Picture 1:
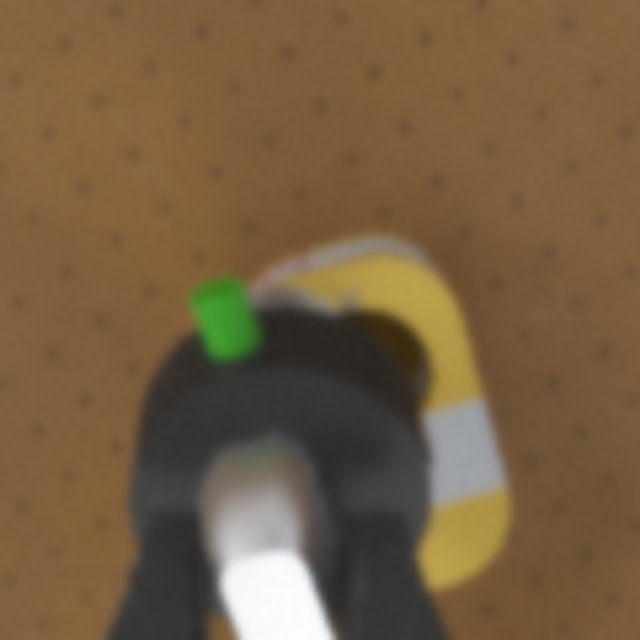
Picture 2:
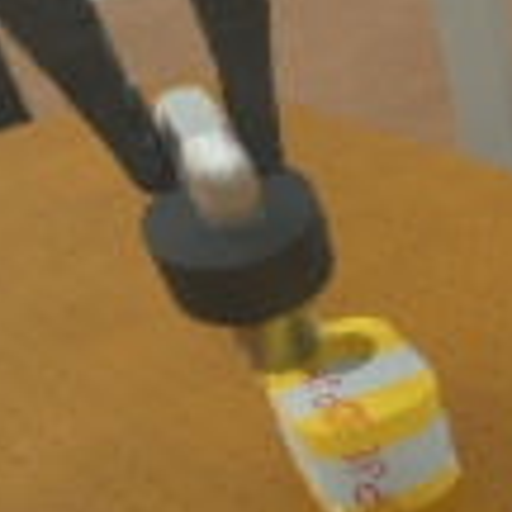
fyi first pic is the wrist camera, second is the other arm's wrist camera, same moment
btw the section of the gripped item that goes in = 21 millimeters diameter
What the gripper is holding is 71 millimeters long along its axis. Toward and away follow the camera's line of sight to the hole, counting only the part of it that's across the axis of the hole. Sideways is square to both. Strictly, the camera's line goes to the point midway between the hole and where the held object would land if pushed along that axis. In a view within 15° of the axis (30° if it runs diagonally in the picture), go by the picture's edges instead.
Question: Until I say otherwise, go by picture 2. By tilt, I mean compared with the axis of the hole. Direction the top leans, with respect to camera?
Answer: Toward the camera.
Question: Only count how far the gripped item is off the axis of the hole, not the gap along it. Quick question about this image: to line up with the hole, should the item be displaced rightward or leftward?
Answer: It should be displaced rightward.
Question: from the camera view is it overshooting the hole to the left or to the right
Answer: to the left
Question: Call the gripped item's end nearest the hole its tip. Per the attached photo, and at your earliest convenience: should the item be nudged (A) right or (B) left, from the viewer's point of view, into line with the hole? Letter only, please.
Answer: A
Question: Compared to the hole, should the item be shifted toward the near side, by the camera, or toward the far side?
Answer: Toward the near side, 7 mm.
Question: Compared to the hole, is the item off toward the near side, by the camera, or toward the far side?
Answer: Toward the far side, 7 mm.
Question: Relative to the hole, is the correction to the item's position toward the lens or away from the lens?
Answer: Toward the lens
